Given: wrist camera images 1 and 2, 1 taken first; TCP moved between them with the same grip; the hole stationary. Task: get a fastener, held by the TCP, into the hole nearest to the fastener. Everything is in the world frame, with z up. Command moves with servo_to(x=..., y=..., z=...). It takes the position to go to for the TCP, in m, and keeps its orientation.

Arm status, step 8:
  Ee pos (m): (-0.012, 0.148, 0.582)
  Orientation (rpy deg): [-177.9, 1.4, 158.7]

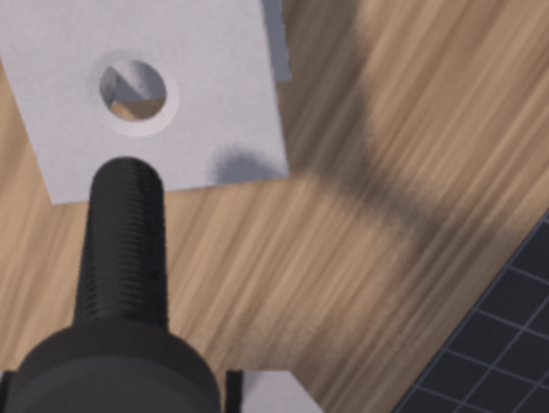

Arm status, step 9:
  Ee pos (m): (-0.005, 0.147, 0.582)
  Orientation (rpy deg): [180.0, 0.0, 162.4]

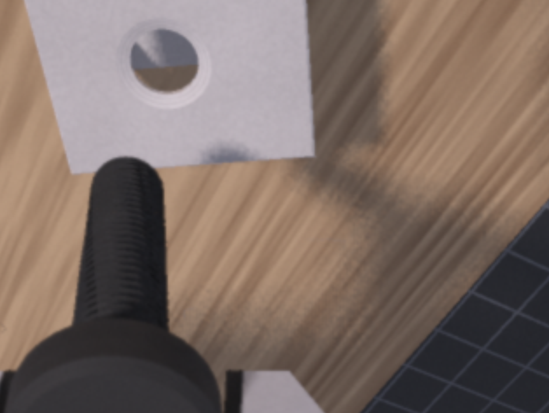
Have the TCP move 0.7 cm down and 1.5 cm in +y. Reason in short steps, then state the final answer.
Now at (-0.005, 0.147, 0.582)
Move by (0.000, 0.015, -0.007)
x: -0.005 + 0.000 = -0.005
y: 0.147 + 0.015 = 0.162
z: 0.582 - 0.007 = 0.575
Final answer: servo_to(x=-0.005, y=0.162, z=0.575)
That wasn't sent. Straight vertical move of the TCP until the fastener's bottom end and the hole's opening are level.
servo_to(x=-0.005, y=0.147, z=0.553)
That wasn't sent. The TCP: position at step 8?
(-0.012, 0.148, 0.582)
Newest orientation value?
[180.0, 0.0, 162.4]
